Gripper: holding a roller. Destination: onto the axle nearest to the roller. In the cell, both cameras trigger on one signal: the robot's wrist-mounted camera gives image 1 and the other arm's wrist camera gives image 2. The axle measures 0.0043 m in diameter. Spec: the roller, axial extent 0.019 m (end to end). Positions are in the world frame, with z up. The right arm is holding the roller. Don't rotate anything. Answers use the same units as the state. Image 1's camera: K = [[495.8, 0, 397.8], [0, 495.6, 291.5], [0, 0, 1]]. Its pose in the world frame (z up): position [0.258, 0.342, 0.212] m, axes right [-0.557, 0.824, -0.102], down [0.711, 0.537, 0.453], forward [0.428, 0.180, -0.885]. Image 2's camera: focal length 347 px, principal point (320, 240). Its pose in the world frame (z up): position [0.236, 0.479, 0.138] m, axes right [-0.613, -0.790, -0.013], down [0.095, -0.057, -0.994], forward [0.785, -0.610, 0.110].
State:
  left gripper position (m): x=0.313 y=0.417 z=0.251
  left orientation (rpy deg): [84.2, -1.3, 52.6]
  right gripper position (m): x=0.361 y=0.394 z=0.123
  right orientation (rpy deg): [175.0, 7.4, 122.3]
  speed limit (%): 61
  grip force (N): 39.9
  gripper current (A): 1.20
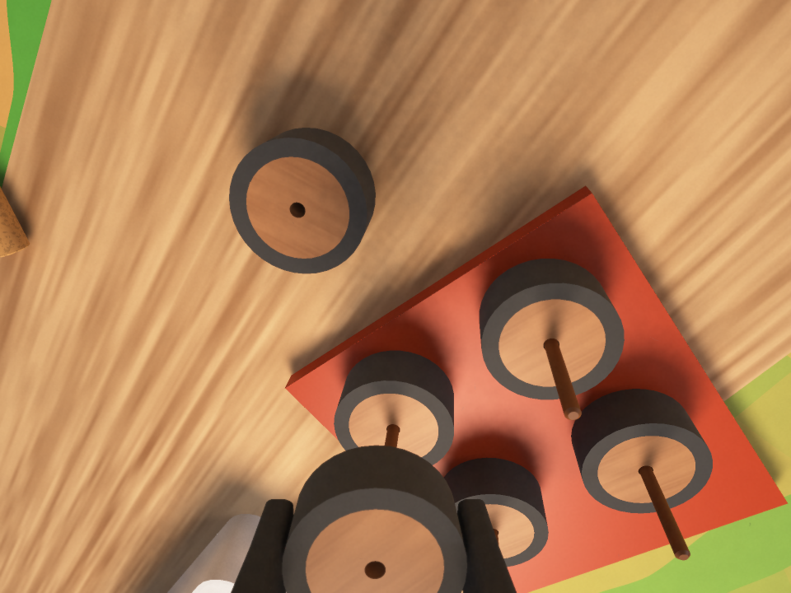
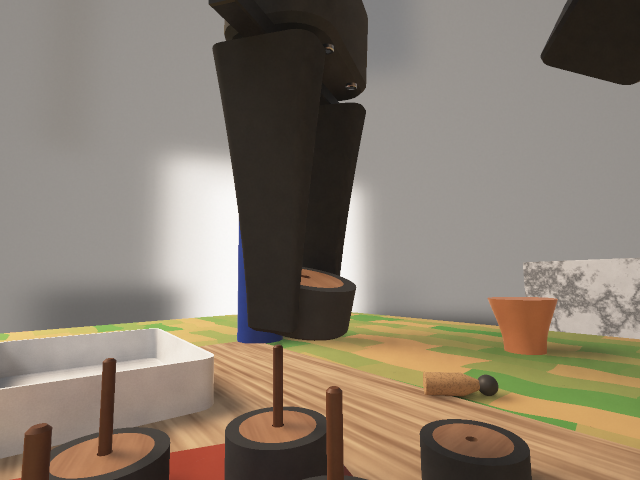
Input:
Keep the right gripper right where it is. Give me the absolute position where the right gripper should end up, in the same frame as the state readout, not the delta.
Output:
x=0.361 y=0.394 z=0.123
